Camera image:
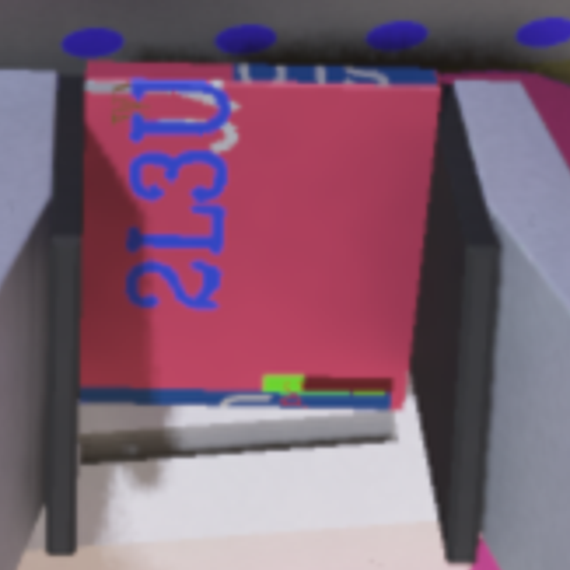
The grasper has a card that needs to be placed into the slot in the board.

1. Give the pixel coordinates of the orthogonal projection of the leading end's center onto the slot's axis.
(240, 398)
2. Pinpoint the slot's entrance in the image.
(238, 437)
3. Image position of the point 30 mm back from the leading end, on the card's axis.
(261, 95)
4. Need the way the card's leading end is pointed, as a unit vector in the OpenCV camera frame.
[-0.01, 0.84, 0.55]
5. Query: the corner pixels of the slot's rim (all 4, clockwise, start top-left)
(78, 433), (394, 410), (398, 442), (81, 465)
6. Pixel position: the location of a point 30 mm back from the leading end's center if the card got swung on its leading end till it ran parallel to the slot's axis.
(248, 233)
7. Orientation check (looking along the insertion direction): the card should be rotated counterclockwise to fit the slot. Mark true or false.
True
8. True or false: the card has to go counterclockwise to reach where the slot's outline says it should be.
True.
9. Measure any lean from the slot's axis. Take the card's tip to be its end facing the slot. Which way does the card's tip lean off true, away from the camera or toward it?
Toward
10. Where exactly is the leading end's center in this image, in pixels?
(240, 398)
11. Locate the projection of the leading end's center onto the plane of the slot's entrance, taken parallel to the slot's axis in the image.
(238, 437)
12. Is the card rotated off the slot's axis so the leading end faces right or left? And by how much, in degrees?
Left, 1°
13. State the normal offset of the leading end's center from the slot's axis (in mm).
0.1 mm
